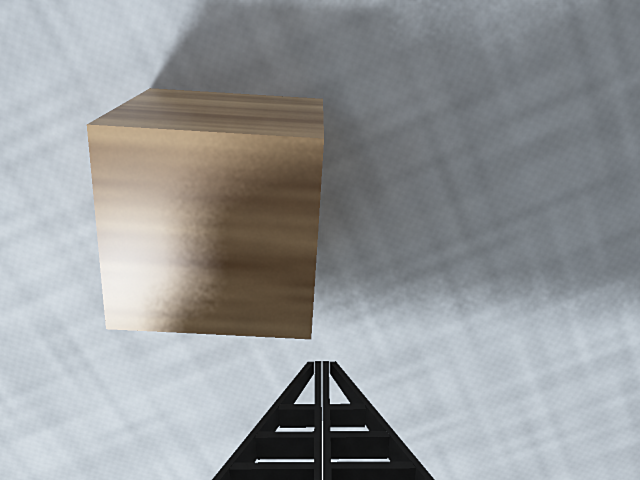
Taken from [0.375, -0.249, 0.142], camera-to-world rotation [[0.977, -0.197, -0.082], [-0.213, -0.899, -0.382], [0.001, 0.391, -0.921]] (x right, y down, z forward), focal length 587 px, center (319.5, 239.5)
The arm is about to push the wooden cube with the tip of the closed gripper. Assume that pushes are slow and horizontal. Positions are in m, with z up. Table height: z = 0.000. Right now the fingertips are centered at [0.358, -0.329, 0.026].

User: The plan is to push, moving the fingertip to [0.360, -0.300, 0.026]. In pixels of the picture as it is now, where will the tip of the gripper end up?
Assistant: [300, 255]

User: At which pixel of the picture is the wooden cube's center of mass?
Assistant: [224, 203]

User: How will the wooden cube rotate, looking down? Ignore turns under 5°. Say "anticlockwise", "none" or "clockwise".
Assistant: anticlockwise
